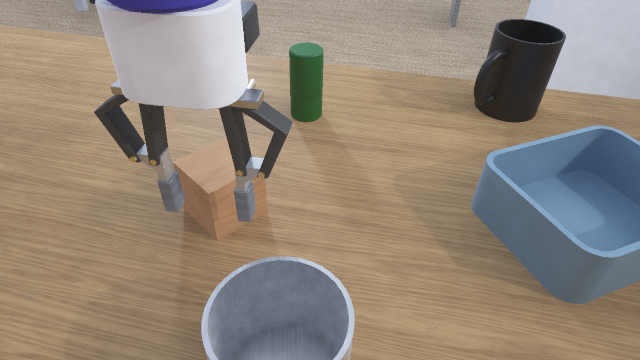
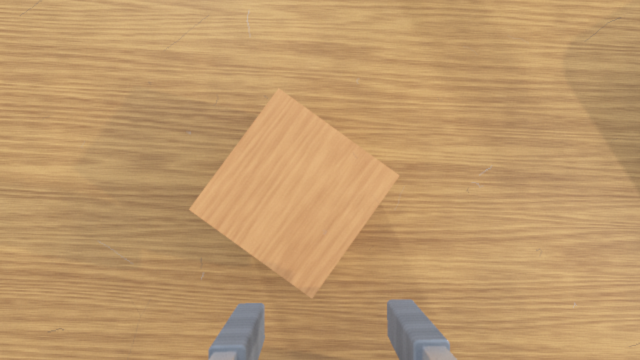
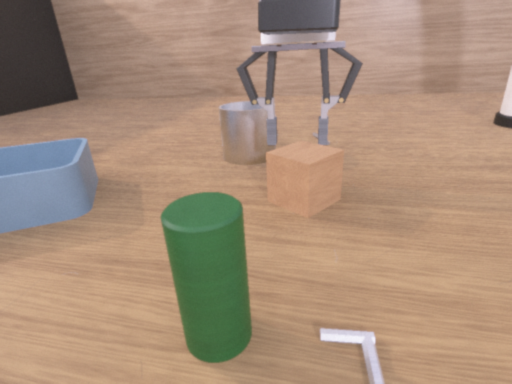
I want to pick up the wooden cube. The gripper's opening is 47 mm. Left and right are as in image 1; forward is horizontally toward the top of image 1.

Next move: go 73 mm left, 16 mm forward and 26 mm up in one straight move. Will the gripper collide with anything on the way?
No
